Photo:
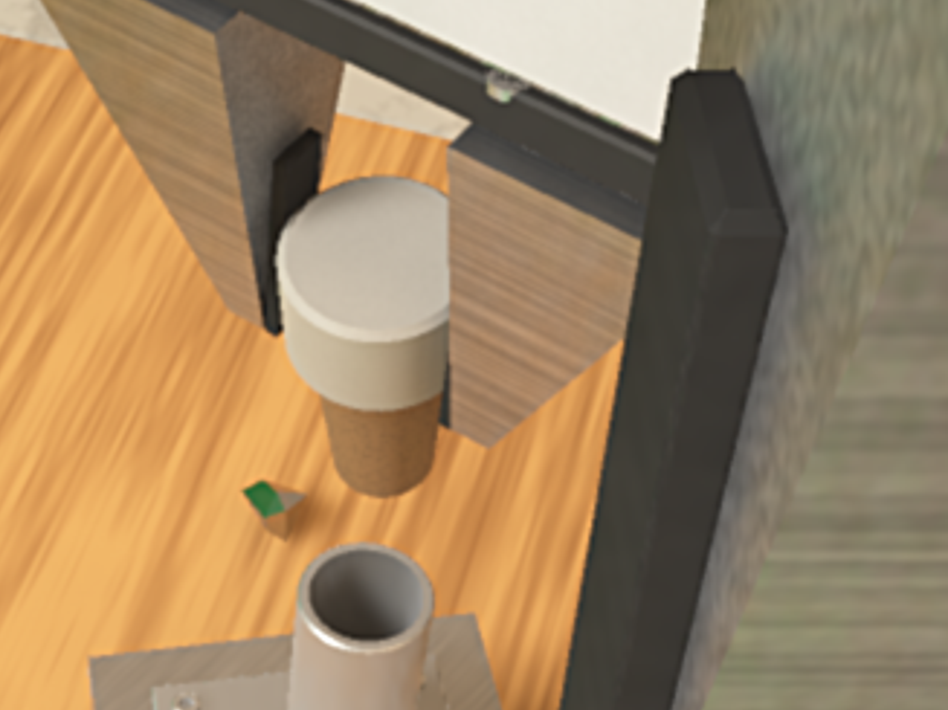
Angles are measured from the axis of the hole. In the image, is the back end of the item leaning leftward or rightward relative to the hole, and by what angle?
Leftward, 5°
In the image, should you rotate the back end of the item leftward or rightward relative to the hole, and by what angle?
Rightward, 5°
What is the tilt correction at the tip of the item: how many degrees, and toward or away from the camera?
10° toward the camera
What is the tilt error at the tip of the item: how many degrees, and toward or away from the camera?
10° away from the camera
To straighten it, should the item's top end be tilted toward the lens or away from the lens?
Away from the lens, 10 degrees.
